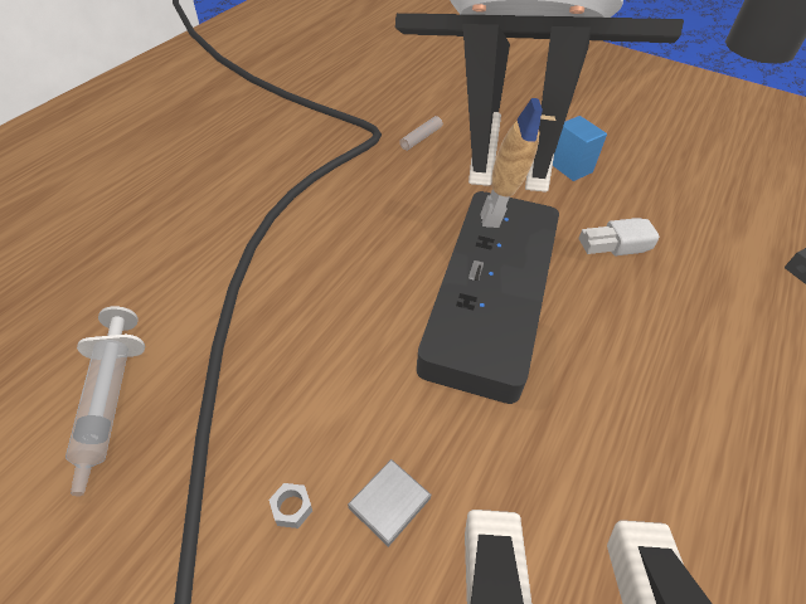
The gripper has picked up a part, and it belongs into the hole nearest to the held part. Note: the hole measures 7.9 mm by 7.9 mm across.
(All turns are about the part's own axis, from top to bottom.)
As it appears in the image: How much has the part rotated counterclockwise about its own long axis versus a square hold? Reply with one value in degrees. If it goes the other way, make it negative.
19.8
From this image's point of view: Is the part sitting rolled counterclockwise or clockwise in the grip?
Counterclockwise
